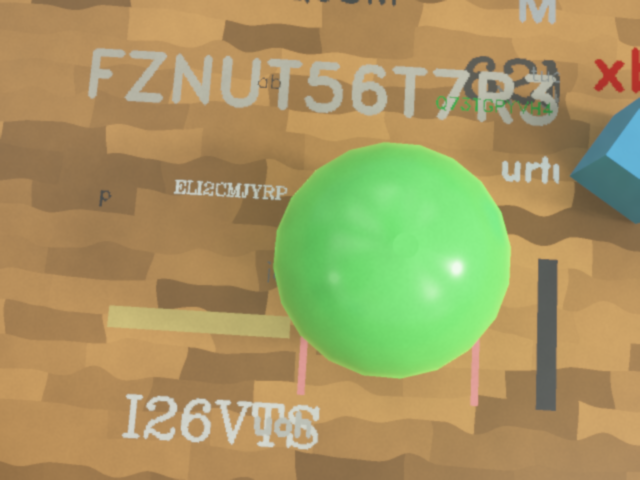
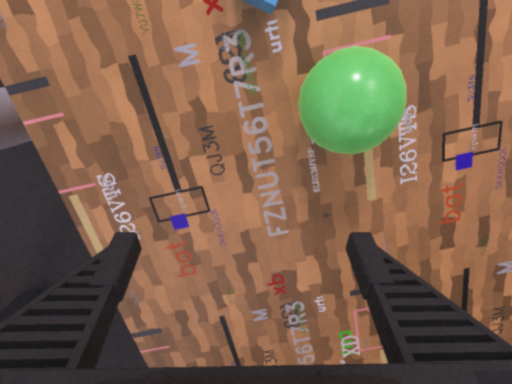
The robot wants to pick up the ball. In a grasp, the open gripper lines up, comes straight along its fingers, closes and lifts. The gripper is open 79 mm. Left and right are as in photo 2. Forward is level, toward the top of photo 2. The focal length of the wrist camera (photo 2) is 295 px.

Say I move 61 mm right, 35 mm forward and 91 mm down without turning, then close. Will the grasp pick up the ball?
No
